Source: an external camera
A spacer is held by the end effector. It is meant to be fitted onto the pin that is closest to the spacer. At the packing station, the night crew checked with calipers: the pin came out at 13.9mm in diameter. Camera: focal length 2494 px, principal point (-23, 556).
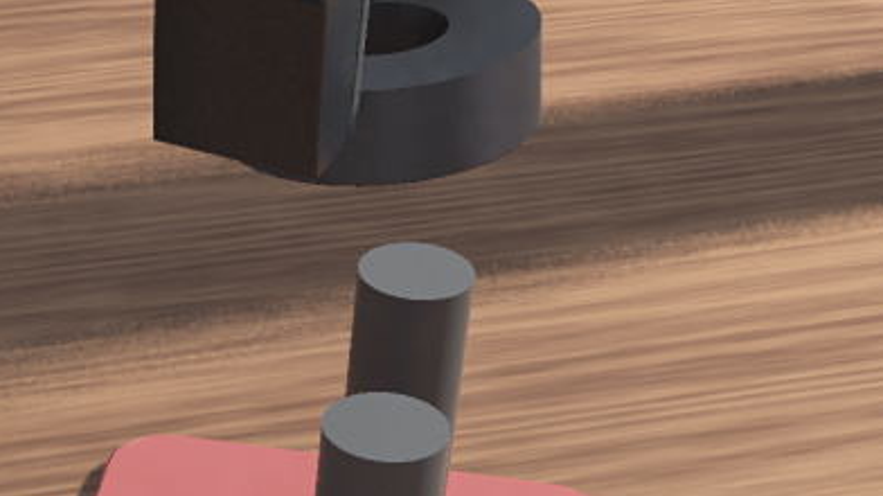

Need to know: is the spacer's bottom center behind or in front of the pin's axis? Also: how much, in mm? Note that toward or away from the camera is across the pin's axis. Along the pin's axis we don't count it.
1.2 mm behind
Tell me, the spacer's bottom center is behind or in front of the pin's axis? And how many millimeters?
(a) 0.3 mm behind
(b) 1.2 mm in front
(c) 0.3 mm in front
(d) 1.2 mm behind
d
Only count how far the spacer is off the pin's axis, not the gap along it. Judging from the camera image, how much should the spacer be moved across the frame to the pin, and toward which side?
4.2 mm toward the right
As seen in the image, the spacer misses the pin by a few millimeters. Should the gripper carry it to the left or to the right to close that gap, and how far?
To the right, 4.2 mm
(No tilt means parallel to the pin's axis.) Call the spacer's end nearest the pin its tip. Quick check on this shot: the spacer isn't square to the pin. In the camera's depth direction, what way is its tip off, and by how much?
Toward the camera, 3°
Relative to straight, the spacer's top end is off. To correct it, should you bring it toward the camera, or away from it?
toward
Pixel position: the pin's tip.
(385, 426)
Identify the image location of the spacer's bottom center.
(377, 121)
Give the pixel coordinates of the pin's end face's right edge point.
(450, 432)
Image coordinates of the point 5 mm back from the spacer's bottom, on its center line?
(376, 74)
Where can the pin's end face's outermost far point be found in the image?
(389, 392)
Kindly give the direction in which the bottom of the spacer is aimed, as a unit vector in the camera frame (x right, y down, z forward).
[0.12, 0.84, 0.52]
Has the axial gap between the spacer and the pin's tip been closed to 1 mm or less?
No
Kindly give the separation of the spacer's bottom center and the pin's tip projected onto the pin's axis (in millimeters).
35.3
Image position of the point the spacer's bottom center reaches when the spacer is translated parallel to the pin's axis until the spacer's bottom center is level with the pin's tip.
(347, 416)
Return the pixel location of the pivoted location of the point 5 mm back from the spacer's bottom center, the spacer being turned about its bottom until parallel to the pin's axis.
(382, 75)
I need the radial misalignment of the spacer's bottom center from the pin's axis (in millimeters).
4.4
